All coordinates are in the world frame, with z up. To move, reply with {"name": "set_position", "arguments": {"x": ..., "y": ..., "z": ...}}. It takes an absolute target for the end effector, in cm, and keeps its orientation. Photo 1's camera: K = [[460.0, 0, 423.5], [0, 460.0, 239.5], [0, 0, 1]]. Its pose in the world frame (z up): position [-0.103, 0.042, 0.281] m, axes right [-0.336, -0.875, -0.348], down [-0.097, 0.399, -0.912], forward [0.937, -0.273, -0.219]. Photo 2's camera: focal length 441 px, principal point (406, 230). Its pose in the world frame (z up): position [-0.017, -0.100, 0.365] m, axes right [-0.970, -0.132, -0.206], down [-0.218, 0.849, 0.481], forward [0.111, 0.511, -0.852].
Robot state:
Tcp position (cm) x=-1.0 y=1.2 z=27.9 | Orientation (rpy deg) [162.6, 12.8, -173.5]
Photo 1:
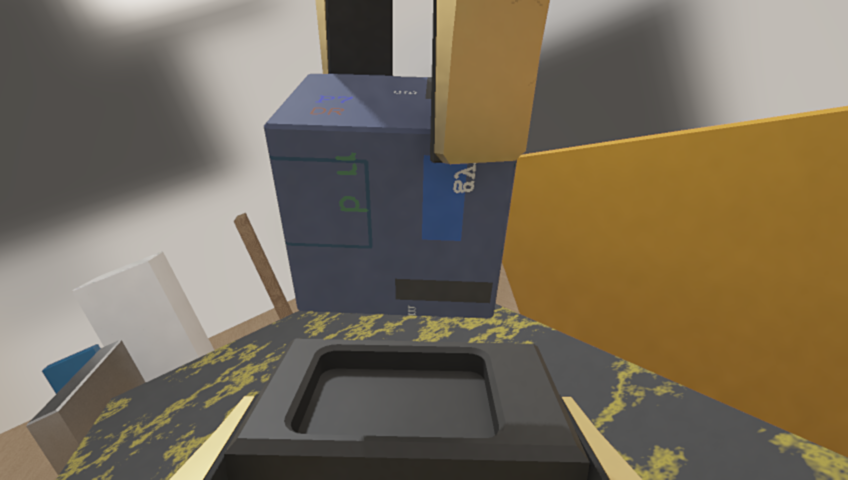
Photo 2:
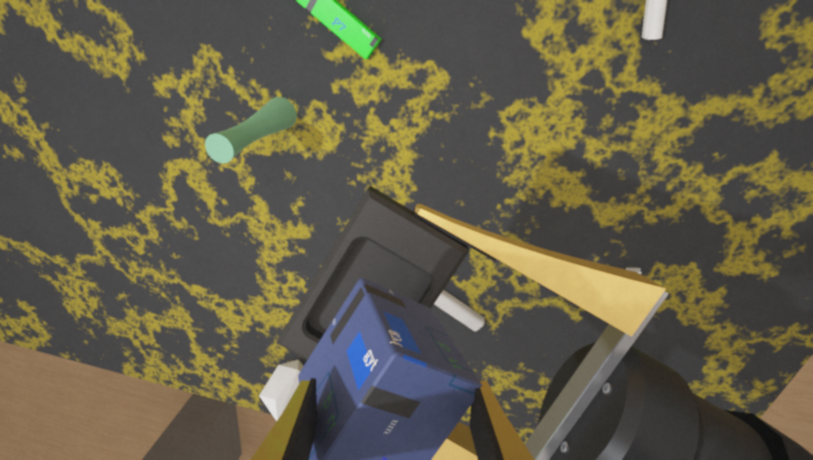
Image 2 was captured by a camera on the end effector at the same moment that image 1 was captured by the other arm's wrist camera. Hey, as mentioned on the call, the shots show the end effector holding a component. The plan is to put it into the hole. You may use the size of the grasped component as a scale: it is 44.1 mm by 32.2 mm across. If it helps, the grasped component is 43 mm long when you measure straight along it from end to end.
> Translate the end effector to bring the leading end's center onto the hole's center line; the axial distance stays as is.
{"name": "set_position", "arguments": {"x": -0.9, "y": 1.2, "z": 27.9}}
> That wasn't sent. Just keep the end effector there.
{"name": "set_position", "arguments": {"x": -1.0, "y": 1.2, "z": 27.9}}
